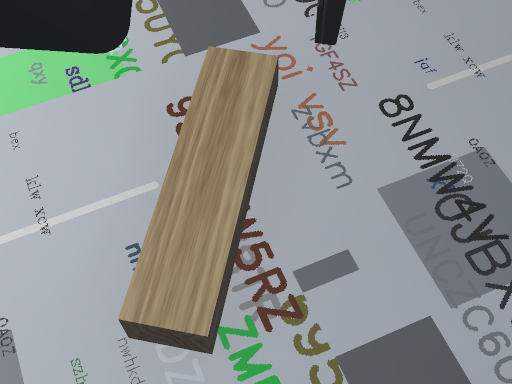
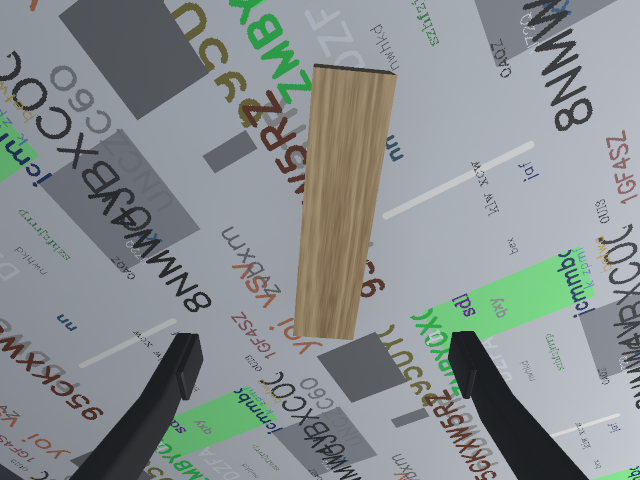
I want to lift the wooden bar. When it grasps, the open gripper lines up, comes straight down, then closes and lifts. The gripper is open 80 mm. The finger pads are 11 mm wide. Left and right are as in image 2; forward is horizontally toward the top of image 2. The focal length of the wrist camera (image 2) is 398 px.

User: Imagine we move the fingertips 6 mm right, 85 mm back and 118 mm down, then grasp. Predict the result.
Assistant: It's held firmly, and lifts cleanly.

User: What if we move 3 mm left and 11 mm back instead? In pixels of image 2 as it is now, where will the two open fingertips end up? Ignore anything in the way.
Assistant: (196, 370) and (434, 368)

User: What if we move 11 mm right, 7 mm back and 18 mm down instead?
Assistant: (248, 325) and (463, 324)

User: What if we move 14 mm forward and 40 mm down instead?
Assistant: (223, 247) and (426, 245)
